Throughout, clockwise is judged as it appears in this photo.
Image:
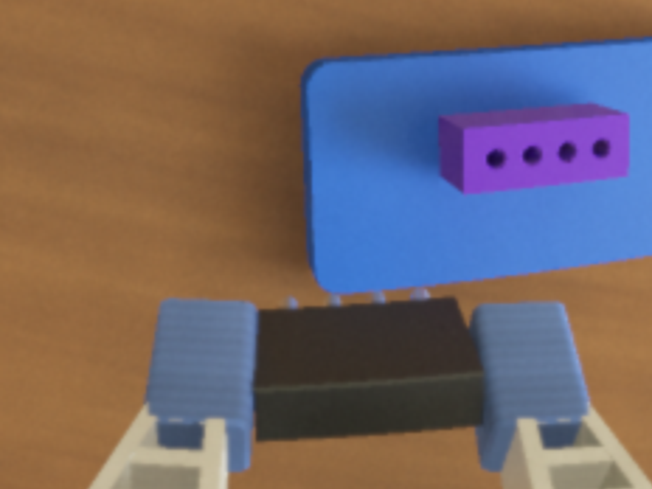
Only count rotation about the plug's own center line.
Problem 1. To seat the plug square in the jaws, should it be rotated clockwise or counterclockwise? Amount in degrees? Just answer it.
Clockwise, 5 degrees

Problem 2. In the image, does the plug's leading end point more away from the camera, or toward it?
Away

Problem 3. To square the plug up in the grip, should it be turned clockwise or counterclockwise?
Clockwise
